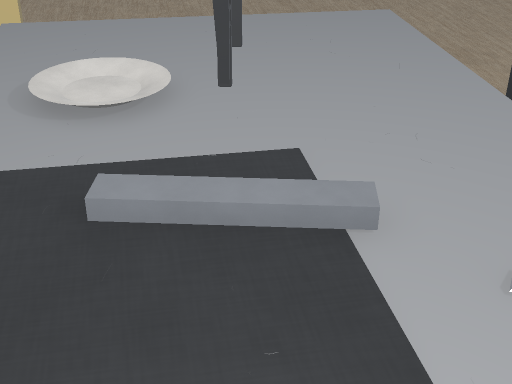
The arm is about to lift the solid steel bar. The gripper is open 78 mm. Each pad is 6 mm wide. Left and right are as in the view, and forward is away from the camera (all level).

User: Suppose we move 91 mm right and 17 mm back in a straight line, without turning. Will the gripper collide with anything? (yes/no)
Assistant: no
